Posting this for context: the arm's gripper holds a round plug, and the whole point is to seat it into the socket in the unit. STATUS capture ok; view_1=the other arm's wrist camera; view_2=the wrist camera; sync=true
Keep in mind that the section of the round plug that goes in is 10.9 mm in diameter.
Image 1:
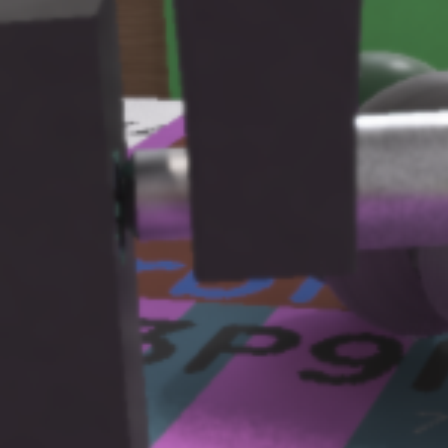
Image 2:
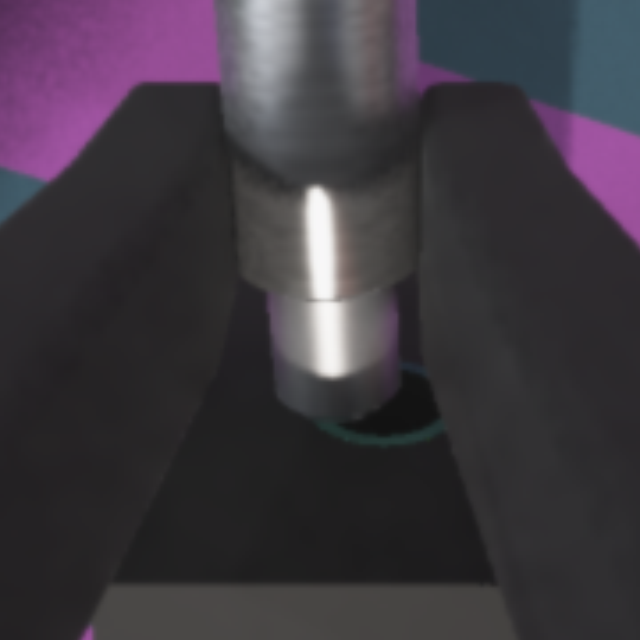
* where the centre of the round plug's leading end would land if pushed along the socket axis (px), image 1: (121, 197)
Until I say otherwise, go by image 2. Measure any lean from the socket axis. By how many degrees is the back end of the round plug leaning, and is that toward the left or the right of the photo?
2.4°, toward the left.
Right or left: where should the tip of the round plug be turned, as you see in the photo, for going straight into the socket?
left
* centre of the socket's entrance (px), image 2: (384, 401)
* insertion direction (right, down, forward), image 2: [0.00, 0.93, 0.37]
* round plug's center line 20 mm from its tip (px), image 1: (287, 187)
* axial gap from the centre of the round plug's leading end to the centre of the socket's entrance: 0 mm
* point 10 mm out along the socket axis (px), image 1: (202, 202)
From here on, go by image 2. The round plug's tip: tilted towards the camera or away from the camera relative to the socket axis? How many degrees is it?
1.1 degrees towards
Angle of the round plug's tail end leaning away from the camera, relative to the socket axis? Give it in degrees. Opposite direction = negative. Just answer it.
1.1
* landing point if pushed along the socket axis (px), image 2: (338, 402)
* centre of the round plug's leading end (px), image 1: (124, 197)
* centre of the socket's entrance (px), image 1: (119, 207)
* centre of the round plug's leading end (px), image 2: (338, 399)
